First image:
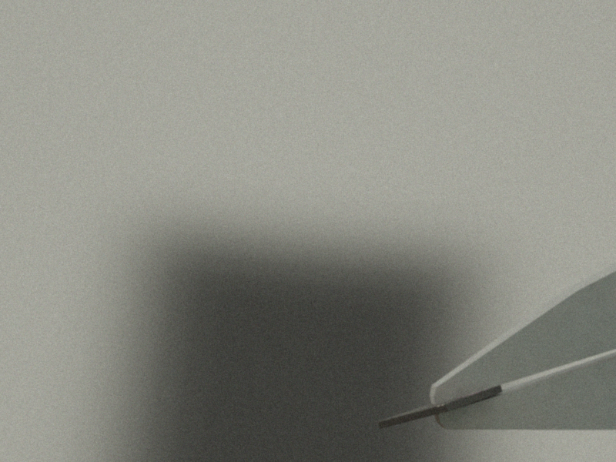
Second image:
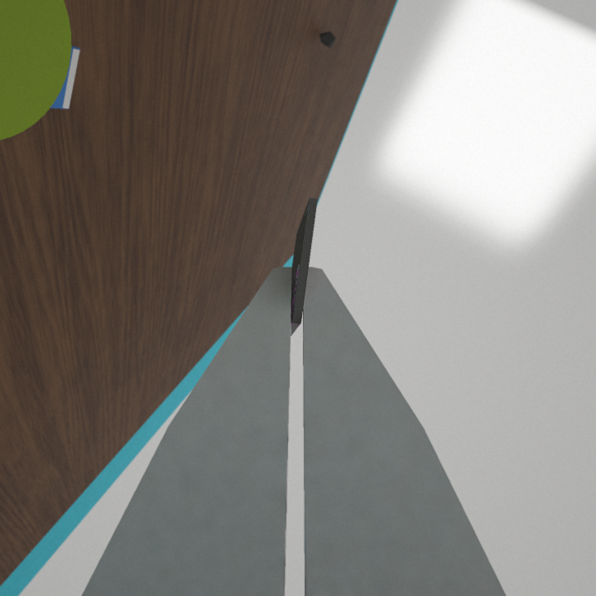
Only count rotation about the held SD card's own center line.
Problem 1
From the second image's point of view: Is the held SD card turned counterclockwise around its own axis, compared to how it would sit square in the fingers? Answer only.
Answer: No
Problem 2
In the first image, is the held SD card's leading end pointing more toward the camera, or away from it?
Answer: Toward
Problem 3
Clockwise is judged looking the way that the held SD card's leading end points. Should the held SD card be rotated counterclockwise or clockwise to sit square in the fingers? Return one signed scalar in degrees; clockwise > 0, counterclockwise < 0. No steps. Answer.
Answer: -8
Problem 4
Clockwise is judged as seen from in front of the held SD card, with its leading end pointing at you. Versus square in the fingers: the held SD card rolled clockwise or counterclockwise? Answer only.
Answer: Counterclockwise
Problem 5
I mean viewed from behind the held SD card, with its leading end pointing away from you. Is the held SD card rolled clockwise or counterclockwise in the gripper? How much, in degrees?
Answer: Clockwise, 8°
